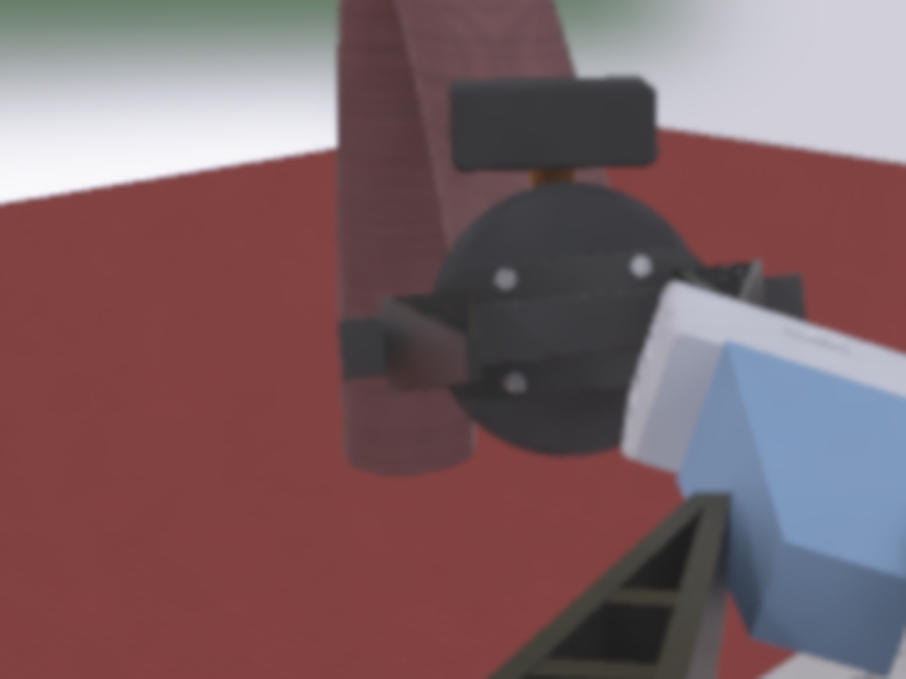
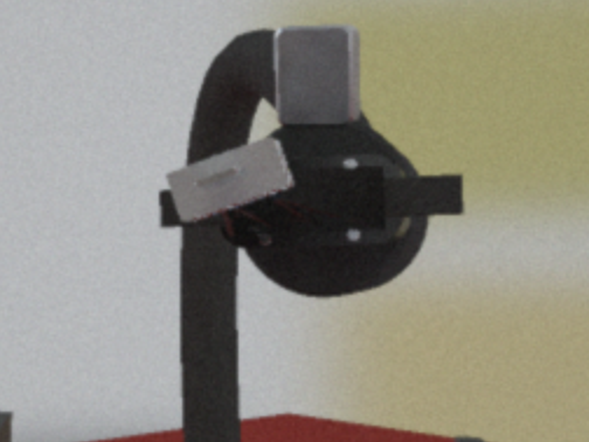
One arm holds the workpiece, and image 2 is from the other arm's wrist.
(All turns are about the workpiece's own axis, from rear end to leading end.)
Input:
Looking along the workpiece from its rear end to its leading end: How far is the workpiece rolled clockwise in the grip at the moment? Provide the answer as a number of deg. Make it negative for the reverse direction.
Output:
16.4

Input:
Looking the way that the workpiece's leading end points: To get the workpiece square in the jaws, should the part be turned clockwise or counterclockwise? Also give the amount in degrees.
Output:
16.4° counterclockwise

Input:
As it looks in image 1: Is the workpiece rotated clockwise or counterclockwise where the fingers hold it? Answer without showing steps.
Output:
clockwise

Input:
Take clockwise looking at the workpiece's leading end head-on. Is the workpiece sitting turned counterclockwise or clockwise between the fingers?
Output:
counterclockwise
